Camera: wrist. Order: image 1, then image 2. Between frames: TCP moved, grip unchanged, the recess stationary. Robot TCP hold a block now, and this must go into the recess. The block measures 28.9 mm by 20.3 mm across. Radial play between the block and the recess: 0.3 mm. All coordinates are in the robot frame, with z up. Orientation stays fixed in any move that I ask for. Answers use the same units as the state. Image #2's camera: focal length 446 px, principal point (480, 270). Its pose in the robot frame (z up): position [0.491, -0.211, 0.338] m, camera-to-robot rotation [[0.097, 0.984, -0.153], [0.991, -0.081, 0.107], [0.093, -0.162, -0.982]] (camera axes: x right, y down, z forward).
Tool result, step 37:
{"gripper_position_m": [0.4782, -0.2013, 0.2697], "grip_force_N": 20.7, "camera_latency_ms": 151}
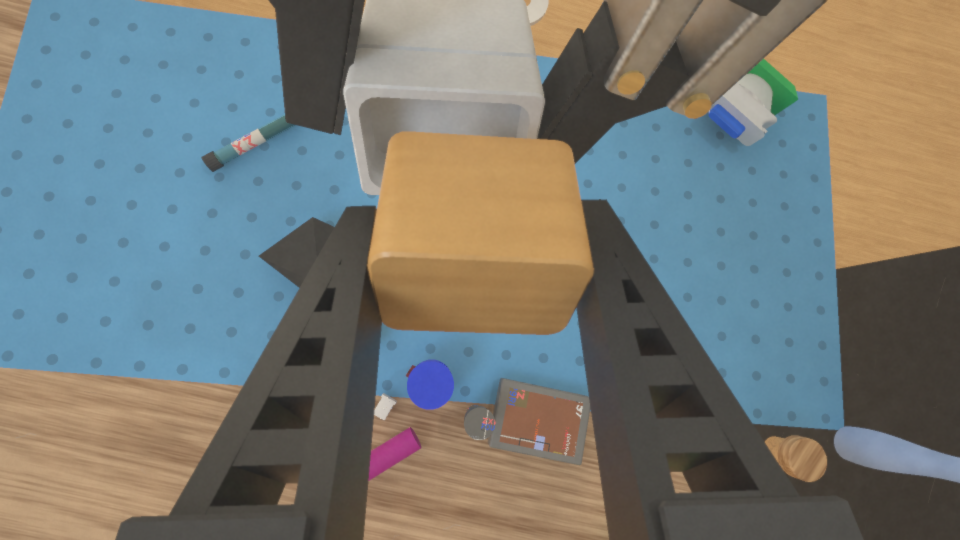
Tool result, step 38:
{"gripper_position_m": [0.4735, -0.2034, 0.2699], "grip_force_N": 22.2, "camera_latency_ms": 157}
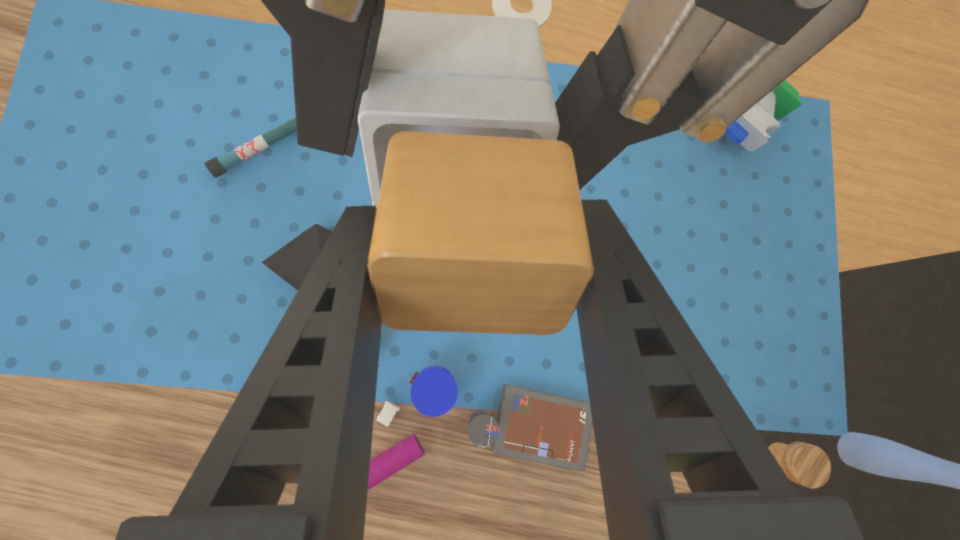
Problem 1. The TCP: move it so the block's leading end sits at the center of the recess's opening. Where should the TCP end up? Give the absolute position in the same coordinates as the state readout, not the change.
[0.4692, -0.2061, 0.2633]

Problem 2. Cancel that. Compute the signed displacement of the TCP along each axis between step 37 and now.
[-0.0047, -0.0021, 0.0002]
